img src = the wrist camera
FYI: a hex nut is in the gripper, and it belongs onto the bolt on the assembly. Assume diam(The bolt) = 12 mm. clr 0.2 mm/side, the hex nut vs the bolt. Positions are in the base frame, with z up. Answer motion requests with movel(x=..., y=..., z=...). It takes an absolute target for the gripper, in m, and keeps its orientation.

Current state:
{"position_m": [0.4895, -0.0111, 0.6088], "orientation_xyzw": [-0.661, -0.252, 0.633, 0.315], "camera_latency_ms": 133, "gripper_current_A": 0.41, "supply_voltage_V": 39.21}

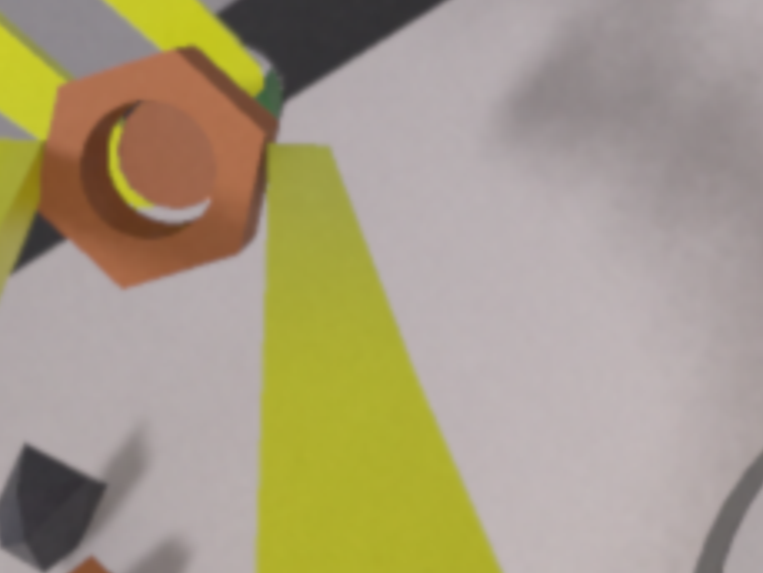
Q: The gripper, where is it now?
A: [0.4895, -0.0111, 0.6088]
